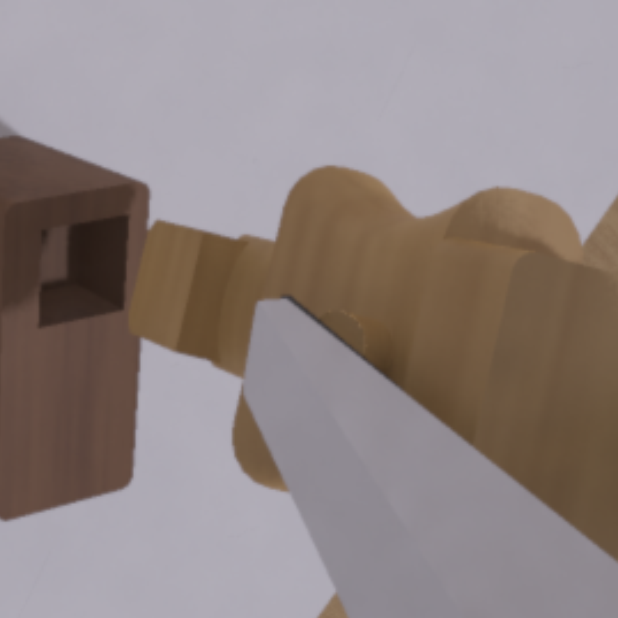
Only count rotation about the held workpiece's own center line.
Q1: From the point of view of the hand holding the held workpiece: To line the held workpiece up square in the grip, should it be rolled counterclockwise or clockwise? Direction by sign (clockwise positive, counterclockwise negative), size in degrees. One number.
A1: -19.0
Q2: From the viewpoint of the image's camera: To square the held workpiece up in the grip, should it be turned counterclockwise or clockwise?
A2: counterclockwise
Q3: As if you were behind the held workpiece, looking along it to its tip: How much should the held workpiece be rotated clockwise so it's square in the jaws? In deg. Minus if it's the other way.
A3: -19.0
